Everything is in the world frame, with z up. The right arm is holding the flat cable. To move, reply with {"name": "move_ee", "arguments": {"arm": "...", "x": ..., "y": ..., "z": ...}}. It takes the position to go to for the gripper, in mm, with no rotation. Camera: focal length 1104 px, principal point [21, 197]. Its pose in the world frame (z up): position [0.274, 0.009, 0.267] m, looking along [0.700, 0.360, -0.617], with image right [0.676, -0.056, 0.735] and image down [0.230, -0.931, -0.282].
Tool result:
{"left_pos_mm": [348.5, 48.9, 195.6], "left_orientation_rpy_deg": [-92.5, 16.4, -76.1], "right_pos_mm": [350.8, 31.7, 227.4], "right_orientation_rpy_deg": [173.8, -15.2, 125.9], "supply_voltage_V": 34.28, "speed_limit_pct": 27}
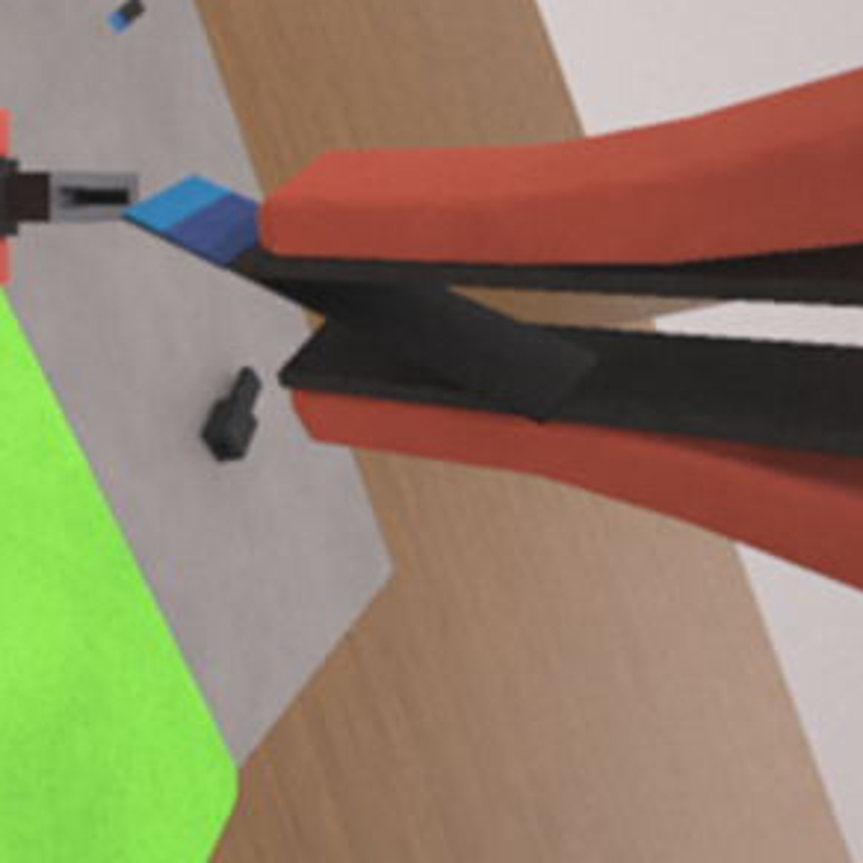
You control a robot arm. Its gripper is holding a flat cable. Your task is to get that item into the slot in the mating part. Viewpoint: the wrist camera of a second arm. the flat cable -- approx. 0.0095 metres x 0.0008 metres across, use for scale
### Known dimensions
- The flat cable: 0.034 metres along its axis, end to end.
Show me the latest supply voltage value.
34.28 V

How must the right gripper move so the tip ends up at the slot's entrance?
{"name": "move_ee", "arguments": {"arm": "right", "x": 351.5, "y": 33.9, "z": 220.4}}
